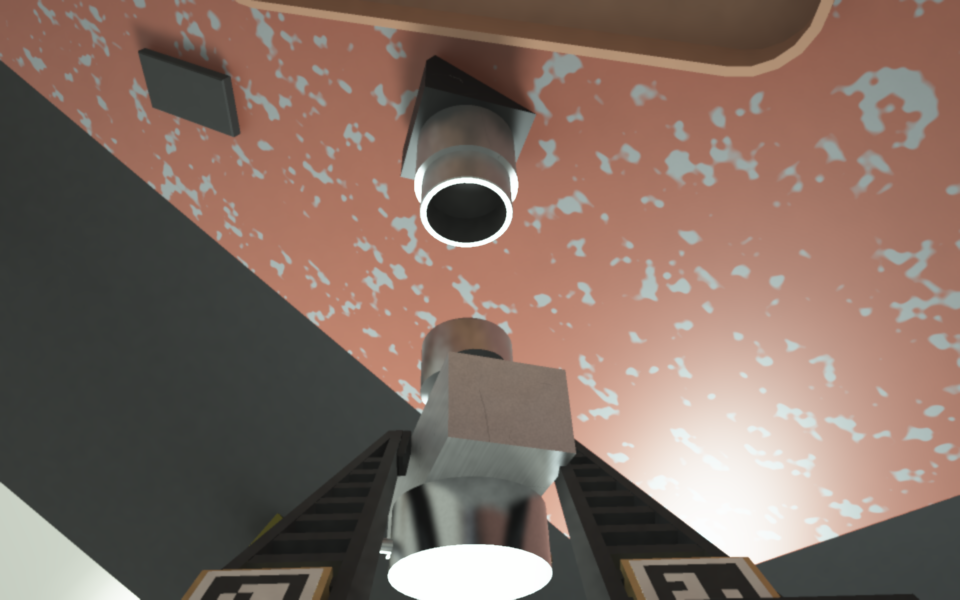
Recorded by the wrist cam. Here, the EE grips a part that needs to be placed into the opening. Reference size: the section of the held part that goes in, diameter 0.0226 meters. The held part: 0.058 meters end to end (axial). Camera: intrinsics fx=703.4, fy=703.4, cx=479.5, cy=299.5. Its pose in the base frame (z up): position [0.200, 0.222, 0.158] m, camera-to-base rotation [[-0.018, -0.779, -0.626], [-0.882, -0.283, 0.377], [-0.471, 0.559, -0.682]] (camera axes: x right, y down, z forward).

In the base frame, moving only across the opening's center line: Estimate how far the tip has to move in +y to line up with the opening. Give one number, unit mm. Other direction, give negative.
0
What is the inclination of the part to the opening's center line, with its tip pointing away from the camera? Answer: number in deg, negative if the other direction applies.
0
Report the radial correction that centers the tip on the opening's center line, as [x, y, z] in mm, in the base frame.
[-0.8, -0.1, -0.2]
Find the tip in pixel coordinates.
(466, 344)
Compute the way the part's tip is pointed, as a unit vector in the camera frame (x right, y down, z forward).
[-0.02, -0.75, 0.66]
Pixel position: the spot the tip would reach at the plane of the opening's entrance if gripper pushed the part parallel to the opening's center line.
(465, 212)
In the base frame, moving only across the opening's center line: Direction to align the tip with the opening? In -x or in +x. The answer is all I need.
-x
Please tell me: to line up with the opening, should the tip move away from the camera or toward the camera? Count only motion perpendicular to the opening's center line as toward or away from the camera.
Away
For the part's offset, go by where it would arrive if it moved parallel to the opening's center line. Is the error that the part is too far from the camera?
No
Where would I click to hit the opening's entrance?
(466, 214)
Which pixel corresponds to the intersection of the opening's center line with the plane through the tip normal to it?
(468, 346)
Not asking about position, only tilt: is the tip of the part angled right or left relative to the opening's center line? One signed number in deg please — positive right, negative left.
0
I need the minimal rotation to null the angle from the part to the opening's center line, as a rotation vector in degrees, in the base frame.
[0, 0, 0]
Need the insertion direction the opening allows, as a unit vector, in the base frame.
[0.18, 0.48, -0.86]
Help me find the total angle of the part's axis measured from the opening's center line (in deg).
0°
